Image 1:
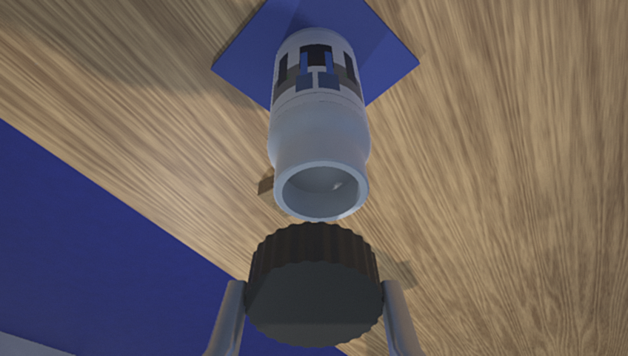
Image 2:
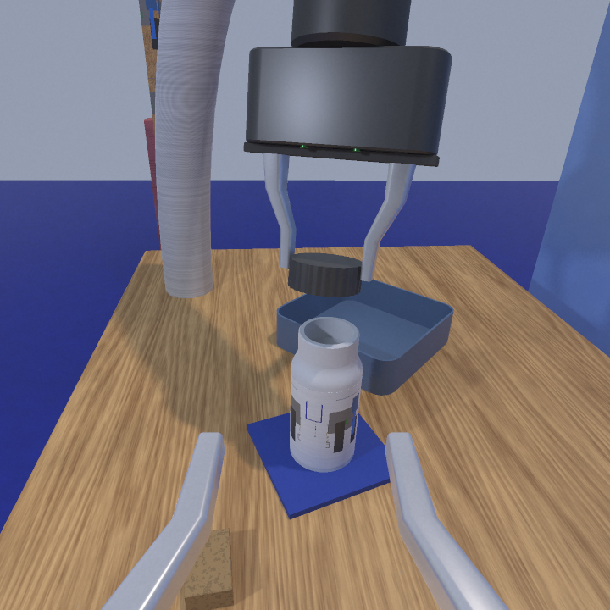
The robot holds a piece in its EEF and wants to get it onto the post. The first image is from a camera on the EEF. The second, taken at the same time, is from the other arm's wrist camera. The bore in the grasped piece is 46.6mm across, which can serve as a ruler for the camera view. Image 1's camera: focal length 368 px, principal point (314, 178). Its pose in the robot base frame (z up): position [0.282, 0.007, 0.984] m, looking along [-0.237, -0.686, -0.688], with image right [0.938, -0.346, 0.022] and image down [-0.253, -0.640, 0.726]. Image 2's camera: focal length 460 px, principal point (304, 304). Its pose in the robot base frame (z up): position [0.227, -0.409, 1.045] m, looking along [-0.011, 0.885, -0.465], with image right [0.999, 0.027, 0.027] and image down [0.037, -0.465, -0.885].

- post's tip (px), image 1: (321, 194)
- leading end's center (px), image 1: (313, 268)
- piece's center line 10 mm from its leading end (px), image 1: (313, 288)
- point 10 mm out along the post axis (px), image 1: (322, 211)
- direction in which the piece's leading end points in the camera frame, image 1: [0.00, -0.57, 0.82]
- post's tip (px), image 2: (329, 331)
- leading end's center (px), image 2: (324, 287)
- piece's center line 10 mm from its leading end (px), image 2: (325, 273)
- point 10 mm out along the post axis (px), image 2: (329, 319)
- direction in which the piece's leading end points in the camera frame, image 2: [-0.08, 0.96, 0.28]
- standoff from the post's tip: 37 mm
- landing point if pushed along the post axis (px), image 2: (321, 332)
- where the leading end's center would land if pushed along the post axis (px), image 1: (312, 199)
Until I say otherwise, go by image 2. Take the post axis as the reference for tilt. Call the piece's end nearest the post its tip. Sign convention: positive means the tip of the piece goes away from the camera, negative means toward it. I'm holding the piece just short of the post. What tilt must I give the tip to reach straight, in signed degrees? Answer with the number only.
11.6
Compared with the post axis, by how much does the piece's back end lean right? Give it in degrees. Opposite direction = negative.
2.4
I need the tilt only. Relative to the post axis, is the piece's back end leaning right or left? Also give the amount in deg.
2.4° right
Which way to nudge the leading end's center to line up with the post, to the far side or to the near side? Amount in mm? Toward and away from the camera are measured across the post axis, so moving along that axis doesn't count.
2 mm to the far side
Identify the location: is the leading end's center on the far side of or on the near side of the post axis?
near side
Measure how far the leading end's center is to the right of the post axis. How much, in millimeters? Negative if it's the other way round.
-5
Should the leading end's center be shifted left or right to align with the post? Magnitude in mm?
5 mm right
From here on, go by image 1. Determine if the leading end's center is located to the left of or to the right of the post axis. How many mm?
4 mm left
